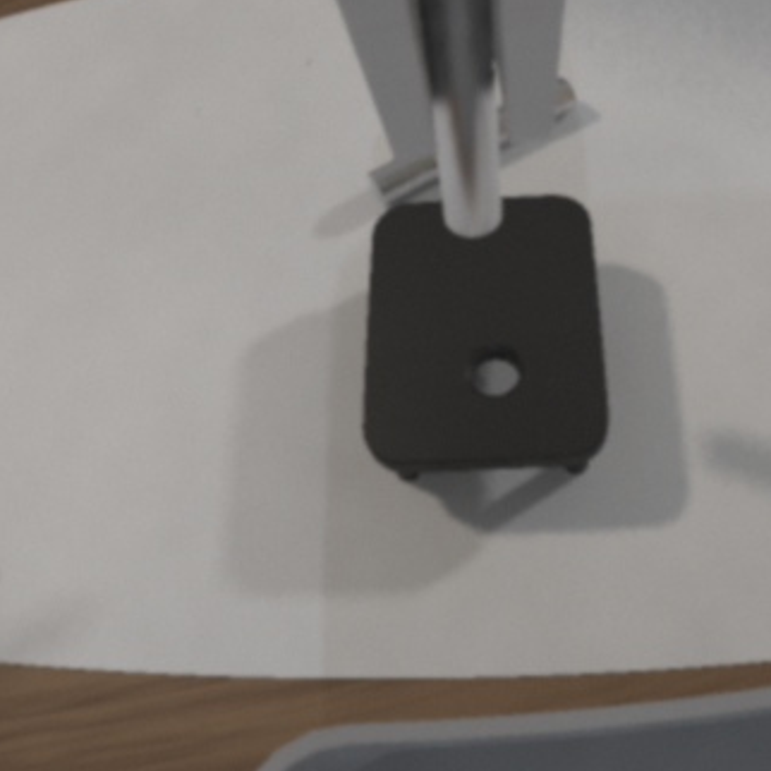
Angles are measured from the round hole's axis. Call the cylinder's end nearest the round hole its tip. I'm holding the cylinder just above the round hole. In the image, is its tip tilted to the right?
No

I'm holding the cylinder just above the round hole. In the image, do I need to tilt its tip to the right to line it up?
Yes

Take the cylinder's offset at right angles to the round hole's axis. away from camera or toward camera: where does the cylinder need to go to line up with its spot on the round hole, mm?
toward camera, 11.2 mm

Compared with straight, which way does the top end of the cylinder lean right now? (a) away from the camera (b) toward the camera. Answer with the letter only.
a

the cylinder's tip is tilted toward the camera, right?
yes
